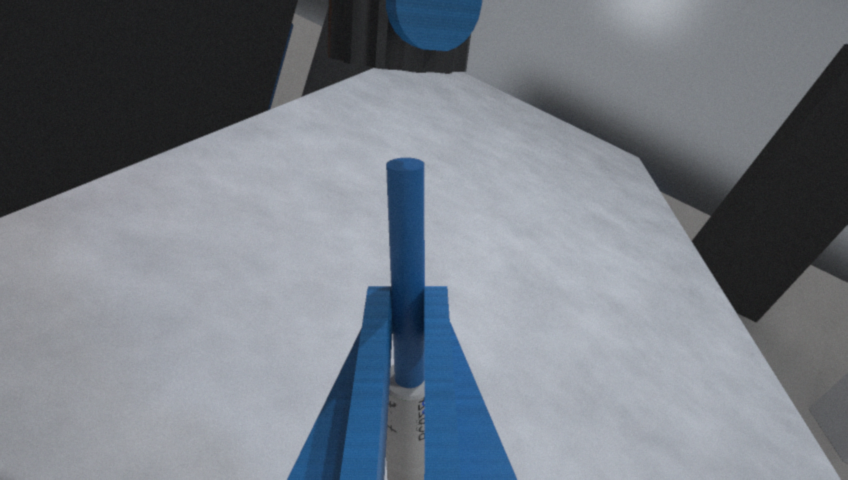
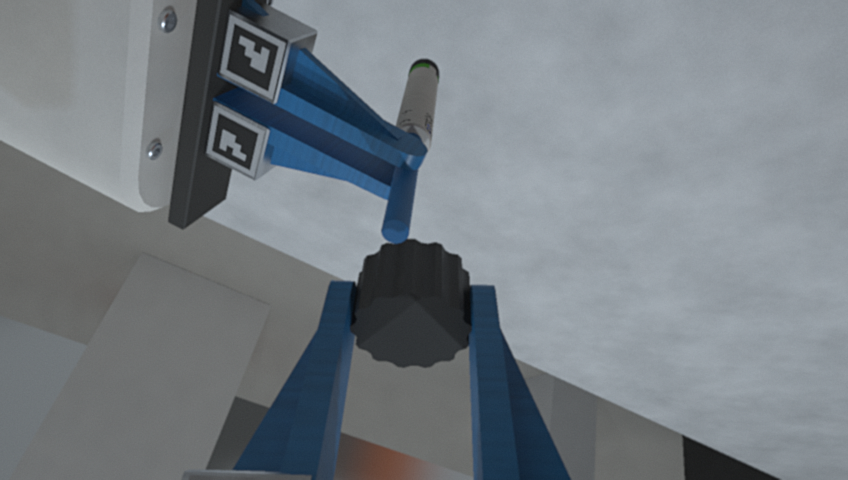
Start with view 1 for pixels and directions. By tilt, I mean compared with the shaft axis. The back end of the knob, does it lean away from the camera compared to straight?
Yes

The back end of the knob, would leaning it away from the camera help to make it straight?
No

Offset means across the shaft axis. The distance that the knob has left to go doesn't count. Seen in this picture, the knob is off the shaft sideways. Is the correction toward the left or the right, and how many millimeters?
Toward the right, 0.9 mm

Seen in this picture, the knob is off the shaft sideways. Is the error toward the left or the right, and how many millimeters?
Toward the left, 0.9 mm

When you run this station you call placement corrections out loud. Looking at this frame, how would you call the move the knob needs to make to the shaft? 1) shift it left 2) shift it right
2

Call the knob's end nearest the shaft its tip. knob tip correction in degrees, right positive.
6.2

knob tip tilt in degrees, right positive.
-6.2

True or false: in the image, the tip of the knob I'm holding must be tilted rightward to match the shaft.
True

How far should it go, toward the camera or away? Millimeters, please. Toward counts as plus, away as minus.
+5.5 mm

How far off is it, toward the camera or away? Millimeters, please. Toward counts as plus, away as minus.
-5.5 mm
